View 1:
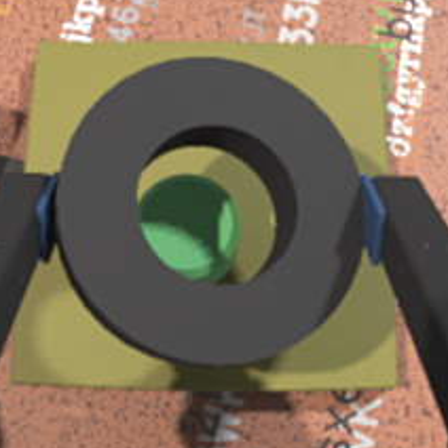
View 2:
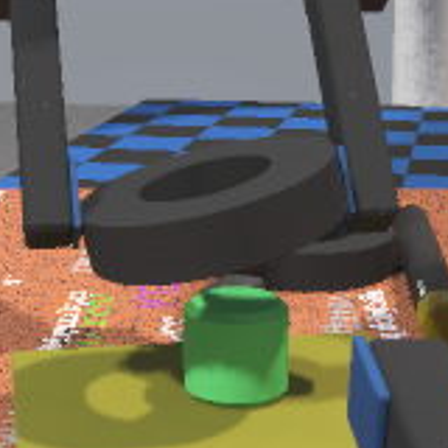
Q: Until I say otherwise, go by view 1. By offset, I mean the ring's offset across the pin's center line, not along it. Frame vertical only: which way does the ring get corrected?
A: Toward the top
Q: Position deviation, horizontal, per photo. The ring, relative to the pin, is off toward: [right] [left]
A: Right
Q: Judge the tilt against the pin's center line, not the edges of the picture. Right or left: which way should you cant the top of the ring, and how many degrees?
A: Left, 14 degrees
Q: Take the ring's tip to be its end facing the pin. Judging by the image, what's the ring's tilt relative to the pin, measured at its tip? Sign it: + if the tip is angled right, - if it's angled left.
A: -14°
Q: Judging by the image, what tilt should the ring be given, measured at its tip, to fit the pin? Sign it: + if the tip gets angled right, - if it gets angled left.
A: 14°
